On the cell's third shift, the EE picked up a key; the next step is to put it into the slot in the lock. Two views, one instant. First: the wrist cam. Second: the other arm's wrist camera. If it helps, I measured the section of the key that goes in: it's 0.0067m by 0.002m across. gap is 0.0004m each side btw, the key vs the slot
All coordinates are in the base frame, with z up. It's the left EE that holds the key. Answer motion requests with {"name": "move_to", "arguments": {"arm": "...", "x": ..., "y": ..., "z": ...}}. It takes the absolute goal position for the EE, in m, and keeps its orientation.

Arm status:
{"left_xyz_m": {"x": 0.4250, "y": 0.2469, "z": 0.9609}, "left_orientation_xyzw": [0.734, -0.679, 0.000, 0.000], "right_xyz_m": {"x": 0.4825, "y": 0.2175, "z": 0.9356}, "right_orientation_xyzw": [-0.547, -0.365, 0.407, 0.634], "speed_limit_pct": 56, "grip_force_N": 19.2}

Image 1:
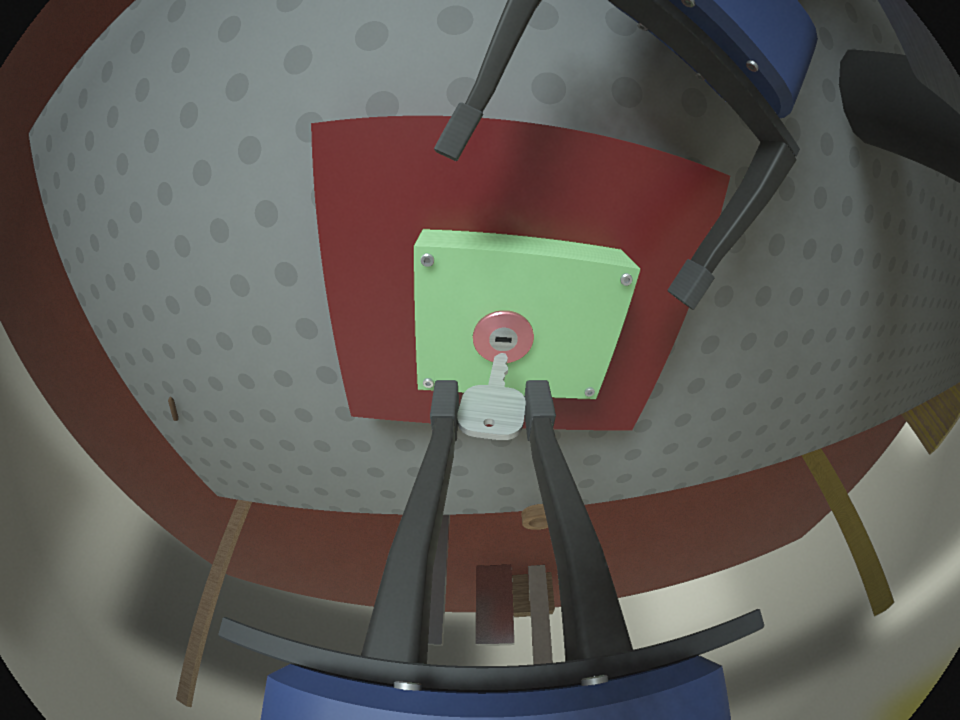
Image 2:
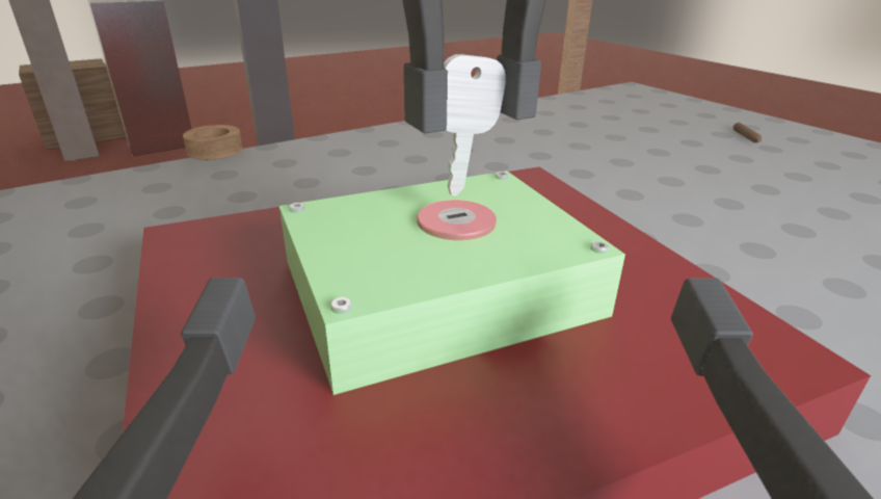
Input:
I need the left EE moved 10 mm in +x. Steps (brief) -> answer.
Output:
Now at {"x": 0.4250, "y": 0.2469, "z": 0.9609}
Move by {"x": 0.0100, "y": 0.0000, "z": 0.0000}
x: 0.4250 + 0.0100 = 0.4350
y: 0.2469 + 0.0000 = 0.2469
z: 0.9609 + 0.0000 = 0.9609
So: {"name": "move_to", "arguments": {"arm": "left", "x": 0.4350, "y": 0.2469, "z": 0.9609}}
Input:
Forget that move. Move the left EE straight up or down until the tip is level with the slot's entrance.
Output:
{"name": "move_to", "arguments": {"arm": "left", "x": 0.4250, "y": 0.2469, "z": 0.9545}}
